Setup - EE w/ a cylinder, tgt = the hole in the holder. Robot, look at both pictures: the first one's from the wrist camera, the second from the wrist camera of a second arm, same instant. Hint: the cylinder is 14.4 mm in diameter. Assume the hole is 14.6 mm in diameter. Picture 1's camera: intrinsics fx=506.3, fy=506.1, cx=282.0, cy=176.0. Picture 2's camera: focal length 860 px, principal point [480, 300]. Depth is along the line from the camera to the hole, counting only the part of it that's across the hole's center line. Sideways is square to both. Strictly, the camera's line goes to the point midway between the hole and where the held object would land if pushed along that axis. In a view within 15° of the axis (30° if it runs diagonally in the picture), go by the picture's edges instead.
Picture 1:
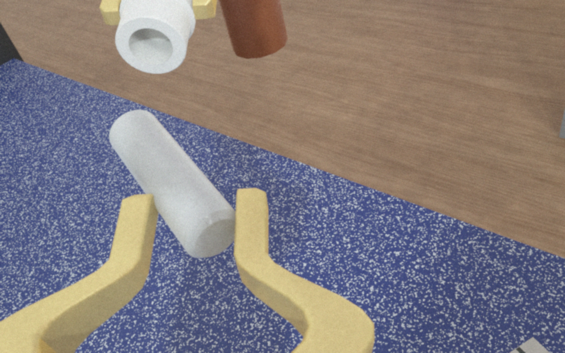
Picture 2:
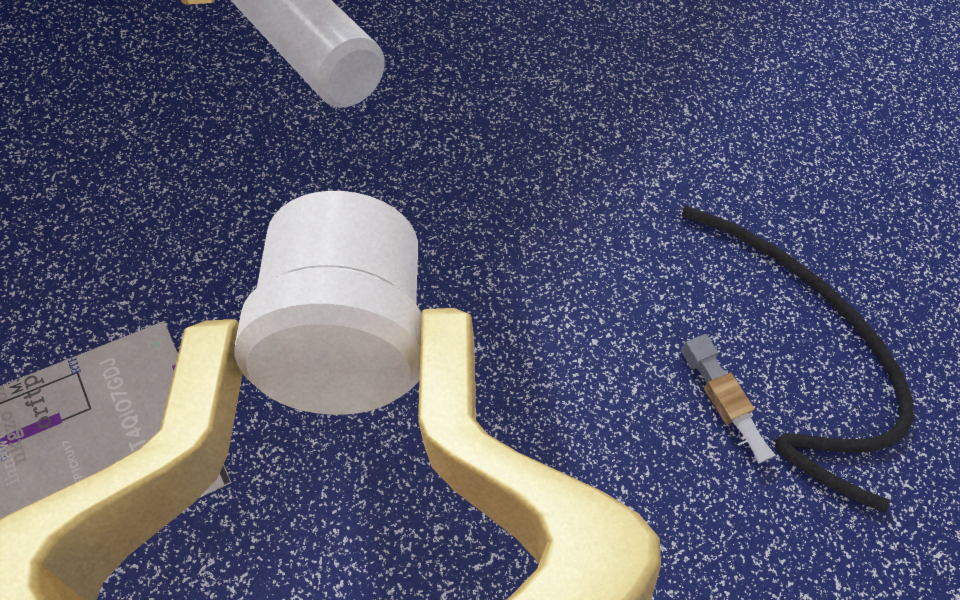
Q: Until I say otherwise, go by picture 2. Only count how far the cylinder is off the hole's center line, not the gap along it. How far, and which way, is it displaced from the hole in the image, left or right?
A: 1.0 mm left

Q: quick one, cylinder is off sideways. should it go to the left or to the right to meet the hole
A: to the right

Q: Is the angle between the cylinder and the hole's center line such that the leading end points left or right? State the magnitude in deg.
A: right, 34°

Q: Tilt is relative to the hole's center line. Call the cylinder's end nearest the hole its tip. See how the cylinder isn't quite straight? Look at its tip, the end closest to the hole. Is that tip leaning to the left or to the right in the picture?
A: Right

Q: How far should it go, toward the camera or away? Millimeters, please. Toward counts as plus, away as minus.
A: -0.8 mm
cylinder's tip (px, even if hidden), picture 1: [132, 129]
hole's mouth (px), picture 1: [150, 46]
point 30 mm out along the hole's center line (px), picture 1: [136, 108]
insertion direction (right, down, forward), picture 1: [-0.02, -0.77, 0.64]
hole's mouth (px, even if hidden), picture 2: [343, 242]
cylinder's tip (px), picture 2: [355, 77]
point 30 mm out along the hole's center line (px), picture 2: [356, 117]
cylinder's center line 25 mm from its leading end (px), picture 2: [291, 12]
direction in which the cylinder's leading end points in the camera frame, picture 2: [0.58, 0.65, -0.49]
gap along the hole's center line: 40.0 mm
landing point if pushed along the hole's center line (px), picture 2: [337, 238]
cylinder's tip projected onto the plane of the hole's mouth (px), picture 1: [152, 44]

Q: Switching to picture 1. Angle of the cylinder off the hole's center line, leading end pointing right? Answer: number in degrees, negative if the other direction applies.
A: -29

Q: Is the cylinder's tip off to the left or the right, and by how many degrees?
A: The left, 29°
